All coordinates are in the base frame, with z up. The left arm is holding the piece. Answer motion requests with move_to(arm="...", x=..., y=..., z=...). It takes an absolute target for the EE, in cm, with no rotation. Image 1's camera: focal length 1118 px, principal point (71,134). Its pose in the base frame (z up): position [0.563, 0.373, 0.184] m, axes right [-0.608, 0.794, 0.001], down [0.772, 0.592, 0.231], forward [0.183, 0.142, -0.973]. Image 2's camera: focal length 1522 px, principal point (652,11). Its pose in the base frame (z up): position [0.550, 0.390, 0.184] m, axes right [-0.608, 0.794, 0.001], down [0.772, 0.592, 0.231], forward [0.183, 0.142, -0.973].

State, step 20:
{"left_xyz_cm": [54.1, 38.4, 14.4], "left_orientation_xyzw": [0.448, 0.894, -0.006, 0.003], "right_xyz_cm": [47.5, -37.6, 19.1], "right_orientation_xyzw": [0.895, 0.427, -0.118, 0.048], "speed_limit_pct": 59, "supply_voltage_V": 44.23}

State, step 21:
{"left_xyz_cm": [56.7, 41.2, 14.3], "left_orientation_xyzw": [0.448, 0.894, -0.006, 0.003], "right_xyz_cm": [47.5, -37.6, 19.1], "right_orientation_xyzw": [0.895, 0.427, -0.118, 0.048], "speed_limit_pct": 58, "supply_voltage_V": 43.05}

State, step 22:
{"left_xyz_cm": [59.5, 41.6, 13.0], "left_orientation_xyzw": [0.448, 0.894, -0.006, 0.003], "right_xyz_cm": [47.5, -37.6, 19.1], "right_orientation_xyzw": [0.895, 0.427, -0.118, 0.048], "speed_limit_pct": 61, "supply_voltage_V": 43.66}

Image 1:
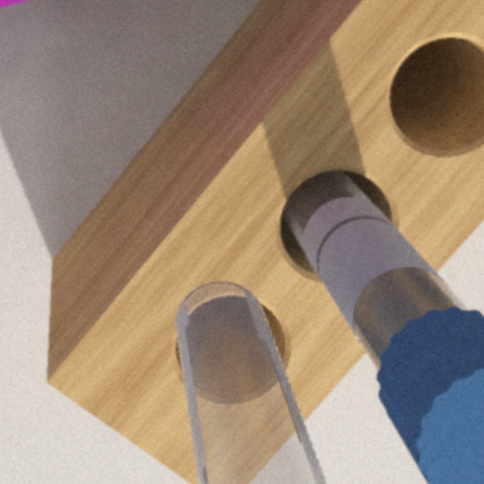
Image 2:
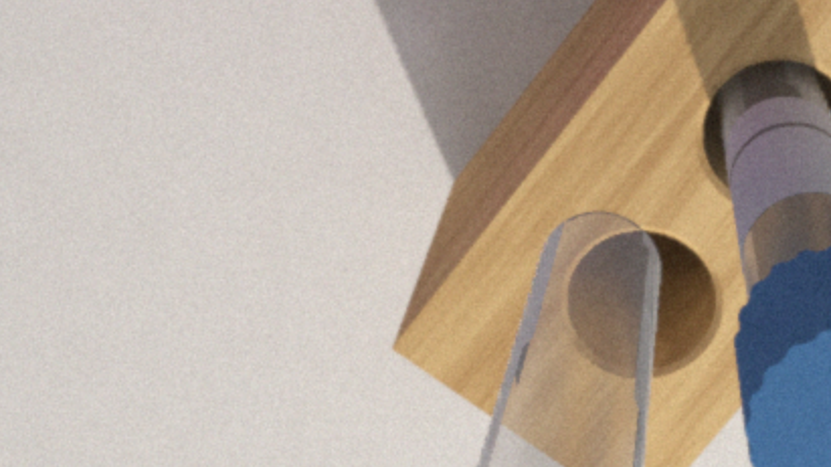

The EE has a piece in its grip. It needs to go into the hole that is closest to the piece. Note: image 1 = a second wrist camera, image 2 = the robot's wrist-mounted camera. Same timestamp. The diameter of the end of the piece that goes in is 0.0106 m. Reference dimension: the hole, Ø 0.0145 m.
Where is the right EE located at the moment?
[47.5, -37.6, 19.1]

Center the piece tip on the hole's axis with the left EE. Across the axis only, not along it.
move_to(arm="left", x=60.0, y=42.5, z=13.0)

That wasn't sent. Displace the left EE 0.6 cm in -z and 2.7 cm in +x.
move_to(arm="left", x=62.2, y=41.6, z=12.4)
